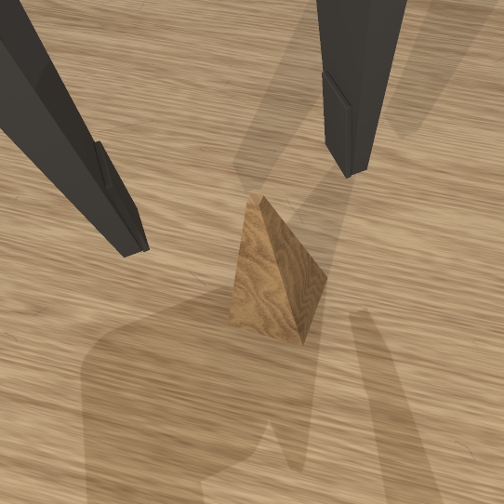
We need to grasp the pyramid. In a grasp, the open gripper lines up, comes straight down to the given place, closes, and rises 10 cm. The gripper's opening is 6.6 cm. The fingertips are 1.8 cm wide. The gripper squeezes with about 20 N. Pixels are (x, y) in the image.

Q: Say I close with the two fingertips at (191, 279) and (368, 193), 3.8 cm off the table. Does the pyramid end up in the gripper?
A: Yes.
